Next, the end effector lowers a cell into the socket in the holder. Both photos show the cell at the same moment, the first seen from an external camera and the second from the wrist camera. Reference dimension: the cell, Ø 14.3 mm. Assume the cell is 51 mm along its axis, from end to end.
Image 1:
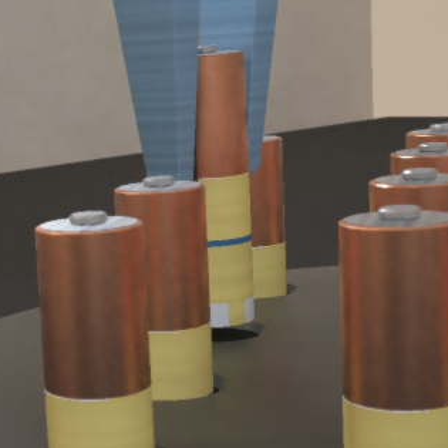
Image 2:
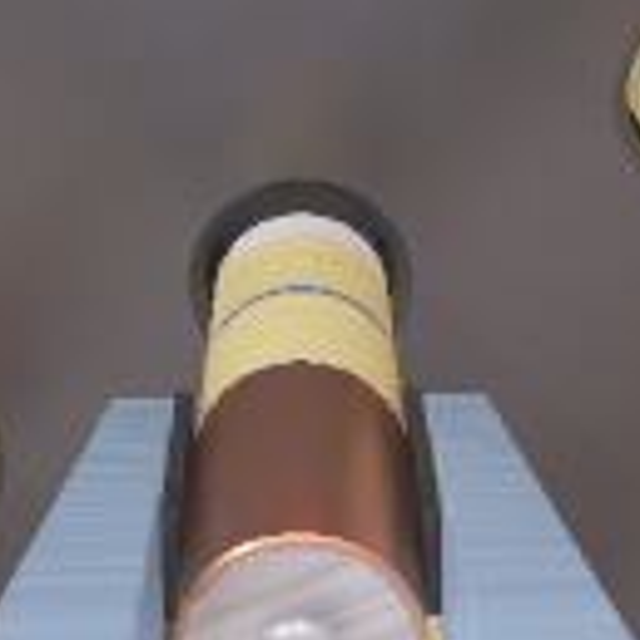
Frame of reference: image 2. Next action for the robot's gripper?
It's lined up and straight, so slide it straight in.
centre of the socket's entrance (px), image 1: (216, 330)
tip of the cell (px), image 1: (216, 320)
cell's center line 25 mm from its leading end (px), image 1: (210, 189)
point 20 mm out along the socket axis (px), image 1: (212, 225)
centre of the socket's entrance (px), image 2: (300, 284)
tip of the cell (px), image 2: (301, 292)
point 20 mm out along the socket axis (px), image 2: (301, 390)
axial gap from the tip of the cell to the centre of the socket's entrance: 1.9 mm
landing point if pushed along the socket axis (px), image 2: (301, 283)
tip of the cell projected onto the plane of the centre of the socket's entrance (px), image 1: (216, 330)
